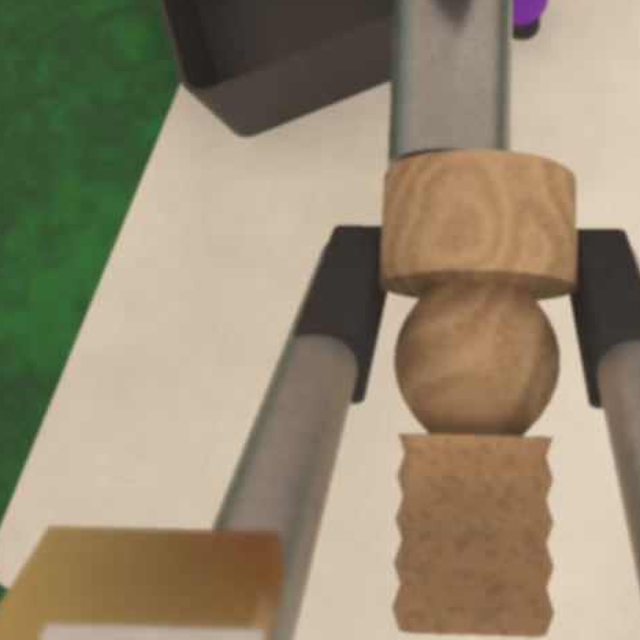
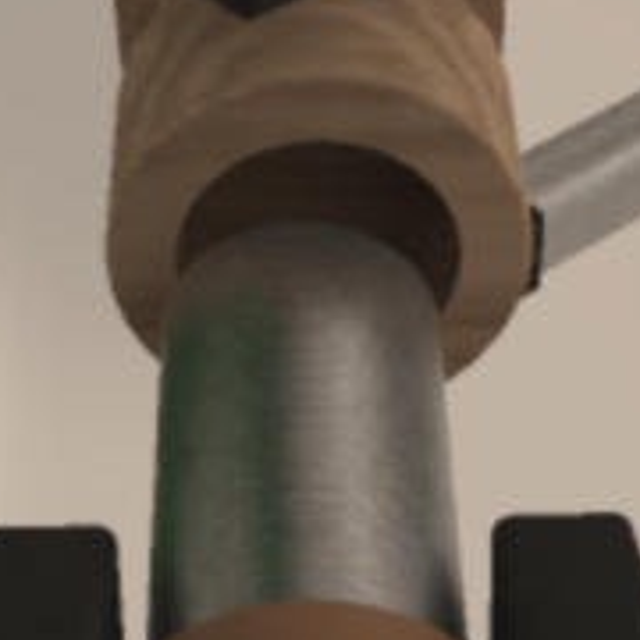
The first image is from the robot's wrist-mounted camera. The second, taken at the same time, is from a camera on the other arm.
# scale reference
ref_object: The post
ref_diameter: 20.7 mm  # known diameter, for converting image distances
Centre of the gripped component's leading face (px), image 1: (479, 180)
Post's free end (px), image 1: (449, 168)
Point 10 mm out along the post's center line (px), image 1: (448, 227)
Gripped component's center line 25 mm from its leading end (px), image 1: (477, 332)
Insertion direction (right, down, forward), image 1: [0.02, -0.97, 0.24]
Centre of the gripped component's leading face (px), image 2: (318, 261)
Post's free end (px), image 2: (300, 335)
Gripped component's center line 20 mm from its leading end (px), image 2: (313, 108)
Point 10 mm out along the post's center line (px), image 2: (298, 253)
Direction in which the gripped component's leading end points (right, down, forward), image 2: [0.02, 0.70, -0.71]
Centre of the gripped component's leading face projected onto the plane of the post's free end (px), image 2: (319, 280)
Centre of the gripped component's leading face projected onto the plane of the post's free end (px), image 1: (479, 166)
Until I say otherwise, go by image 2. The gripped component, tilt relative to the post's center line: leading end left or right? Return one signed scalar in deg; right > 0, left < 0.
0
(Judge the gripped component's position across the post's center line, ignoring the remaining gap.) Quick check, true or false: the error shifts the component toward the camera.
True
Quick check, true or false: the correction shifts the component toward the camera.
False
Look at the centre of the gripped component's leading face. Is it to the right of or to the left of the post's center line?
Right
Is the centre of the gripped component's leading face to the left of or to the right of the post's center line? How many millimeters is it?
1.5 mm right
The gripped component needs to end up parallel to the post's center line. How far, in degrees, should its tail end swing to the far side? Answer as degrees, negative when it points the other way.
0
